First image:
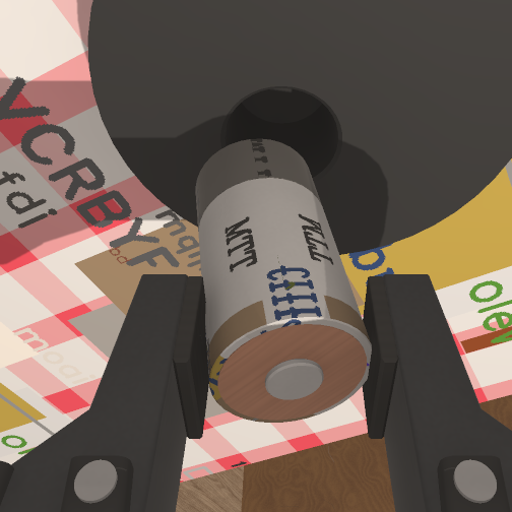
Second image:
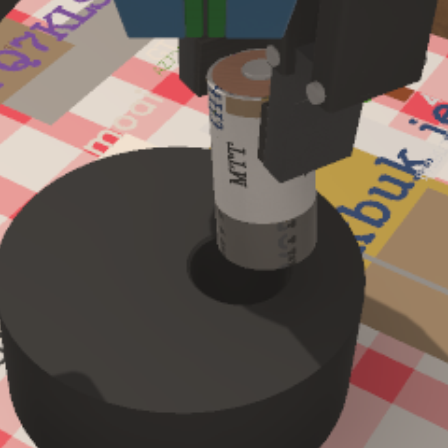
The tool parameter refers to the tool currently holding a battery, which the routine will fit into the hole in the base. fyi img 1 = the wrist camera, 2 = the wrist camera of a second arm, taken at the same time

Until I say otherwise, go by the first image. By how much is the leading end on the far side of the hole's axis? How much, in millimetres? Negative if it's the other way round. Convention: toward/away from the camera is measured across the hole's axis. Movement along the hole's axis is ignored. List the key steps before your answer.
The first image: leading end at [254, 187], hole at [281, 141]
The second image: leading end at [266, 241], hole at [239, 266]
Let g be the gap along the axis, d the offset away from the first image's camera, and s the offset to the right in the first image
s ≈ -5.9 mm
In the first image it looks 10.3 mm out along the axis: 0.52 g + 0.85 d + 0.03 s = 10.3
In the second image it looks 6.8 mm across the axis (right is positive): 0.85 d - 0.53 s = 6.8
Solving: g = 13.1 mm, d = 4.3 mm
Answer: 4.3

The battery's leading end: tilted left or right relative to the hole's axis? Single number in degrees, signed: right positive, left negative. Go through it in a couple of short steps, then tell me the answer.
Leading end at [254, 187]
50 mm back along its center line: [293, 376]
If it were straight, that would be at [239, 379]
The difference has a component of 53.5 px right
At about 6.47 px/mm, that's 53.5 / 6.47 = 8.3 mm
Its rear end leans asin(8.3 / 50) = 10° that way, so its leading end points left
Answer: -10

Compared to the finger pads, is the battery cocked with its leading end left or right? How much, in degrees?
left, 10°

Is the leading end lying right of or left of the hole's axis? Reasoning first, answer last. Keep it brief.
Leading end at [254, 187], hole at [281, 141]
Gap along the axis ≈ 12.9 mm
Pushed straight in, it lands at [256, 156]
Its miss has a component of 24.5 px left
Scale that way ≈ 4.18 px/mm
Offset = 24.5 / 4.18 = 5.9 mm
Answer: left
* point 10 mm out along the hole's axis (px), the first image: [281, 165]
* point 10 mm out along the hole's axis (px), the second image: [240, 240]
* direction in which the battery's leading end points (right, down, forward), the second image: [0.06, 0.81, 0.59]
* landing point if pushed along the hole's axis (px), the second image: [264, 275]

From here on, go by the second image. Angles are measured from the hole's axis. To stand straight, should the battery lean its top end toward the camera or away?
toward

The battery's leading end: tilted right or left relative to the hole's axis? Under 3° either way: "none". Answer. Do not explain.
right

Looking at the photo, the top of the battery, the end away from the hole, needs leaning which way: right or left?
right
